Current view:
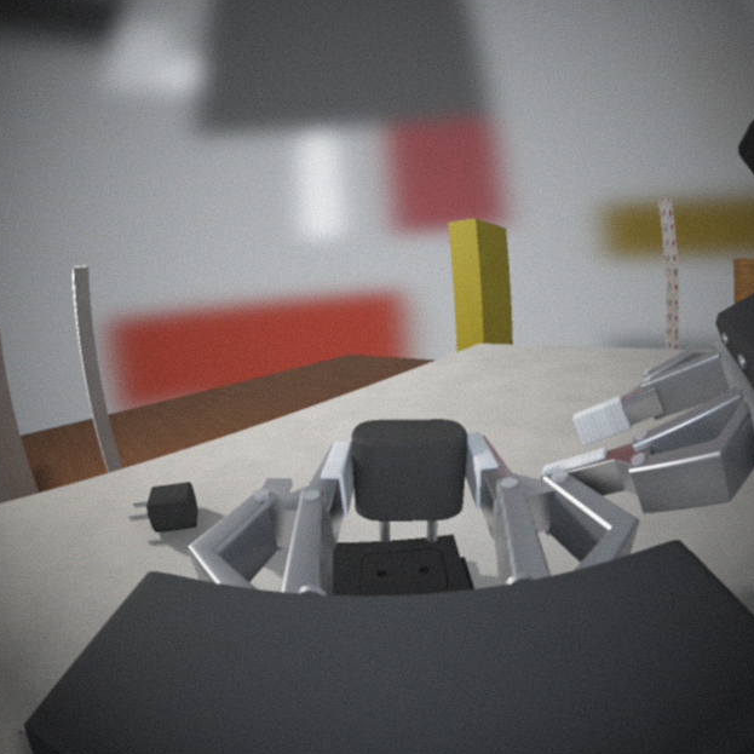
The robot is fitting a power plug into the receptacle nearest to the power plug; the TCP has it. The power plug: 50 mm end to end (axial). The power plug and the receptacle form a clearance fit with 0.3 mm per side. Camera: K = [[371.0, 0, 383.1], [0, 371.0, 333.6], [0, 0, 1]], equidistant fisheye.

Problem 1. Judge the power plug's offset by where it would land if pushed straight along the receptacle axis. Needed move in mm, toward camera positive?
-4.8 mm
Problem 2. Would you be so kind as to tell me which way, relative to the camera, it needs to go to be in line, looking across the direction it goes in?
Away from the camera
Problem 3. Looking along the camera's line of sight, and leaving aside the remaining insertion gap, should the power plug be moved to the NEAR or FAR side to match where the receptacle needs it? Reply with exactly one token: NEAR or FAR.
FAR
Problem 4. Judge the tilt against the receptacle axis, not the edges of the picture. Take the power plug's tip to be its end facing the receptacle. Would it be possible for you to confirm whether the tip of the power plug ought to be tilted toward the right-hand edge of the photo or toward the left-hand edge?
It ought to be tilted toward the right-hand edge.
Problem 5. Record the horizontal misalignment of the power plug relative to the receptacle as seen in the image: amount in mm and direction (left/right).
3.1 mm right
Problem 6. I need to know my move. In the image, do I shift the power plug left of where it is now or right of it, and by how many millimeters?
Left of it, 3.1 mm
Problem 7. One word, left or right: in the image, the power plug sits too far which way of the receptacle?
right
